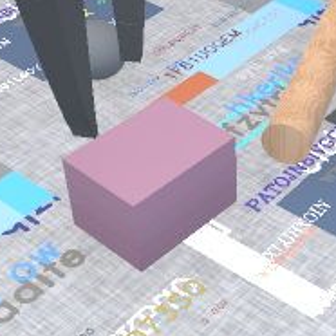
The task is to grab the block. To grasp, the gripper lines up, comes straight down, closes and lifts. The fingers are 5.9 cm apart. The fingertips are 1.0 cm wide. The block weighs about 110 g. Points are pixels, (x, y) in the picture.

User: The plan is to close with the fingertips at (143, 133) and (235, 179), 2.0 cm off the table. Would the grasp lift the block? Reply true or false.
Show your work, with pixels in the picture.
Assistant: Way in: clear.
The fingers overlap it by 2.1 cm from their tips.
Width at the pads: 4.7 cm
Once gripped, the pads press on it head-on.
Weight: about 110 g
Center of mass: (153, 180), 2.4 cm horizontally from the middle of where it's gripped
The pads can hold that.
Answer: true
